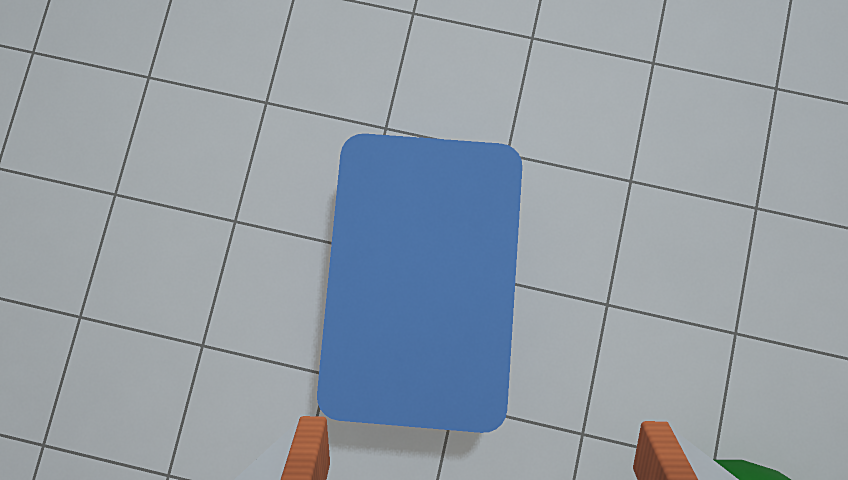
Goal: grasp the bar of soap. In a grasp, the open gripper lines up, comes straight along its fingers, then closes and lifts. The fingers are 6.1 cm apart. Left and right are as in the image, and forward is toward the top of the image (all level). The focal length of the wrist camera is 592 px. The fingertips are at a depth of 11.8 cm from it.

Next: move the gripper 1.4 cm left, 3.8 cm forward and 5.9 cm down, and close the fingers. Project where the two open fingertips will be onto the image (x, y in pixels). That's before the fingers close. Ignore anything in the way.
(319, 268) and (519, 270)

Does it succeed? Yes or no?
Yes

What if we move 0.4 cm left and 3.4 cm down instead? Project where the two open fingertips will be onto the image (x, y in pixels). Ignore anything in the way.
(335, 409) and (574, 413)

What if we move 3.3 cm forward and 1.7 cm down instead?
(344, 278) and (605, 280)

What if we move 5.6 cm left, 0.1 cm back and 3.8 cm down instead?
(144, 411) and (374, 414)

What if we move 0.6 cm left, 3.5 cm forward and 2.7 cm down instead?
(324, 272) and (568, 274)
